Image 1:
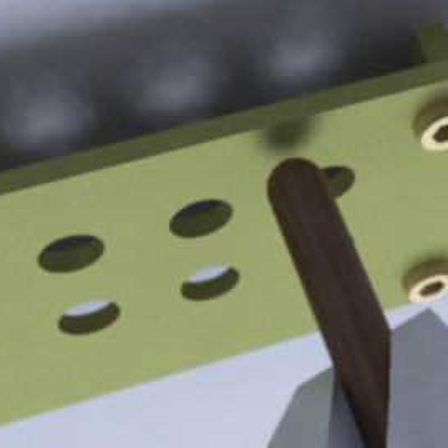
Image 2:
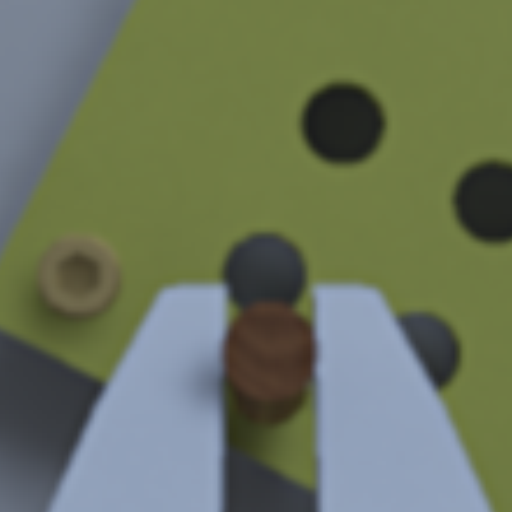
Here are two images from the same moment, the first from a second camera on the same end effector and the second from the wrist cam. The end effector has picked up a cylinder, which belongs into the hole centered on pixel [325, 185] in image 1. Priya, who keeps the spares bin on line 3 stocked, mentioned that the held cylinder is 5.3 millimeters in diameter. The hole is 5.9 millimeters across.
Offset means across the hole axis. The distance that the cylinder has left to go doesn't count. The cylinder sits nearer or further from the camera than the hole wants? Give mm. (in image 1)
Nearer, 7.2 mm.
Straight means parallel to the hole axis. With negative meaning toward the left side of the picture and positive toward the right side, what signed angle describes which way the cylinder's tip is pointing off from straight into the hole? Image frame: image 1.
-3°
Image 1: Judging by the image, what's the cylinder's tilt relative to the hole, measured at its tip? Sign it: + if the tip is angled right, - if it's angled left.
-3°
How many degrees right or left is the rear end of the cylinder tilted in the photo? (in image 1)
3° right.
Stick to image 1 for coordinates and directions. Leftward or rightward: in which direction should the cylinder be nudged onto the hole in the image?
Rightward
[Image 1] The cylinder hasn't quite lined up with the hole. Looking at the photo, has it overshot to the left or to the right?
It has overshot to the left.
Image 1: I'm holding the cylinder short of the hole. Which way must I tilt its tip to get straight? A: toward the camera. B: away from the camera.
B
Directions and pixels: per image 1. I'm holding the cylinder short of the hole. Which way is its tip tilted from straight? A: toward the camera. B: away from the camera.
A
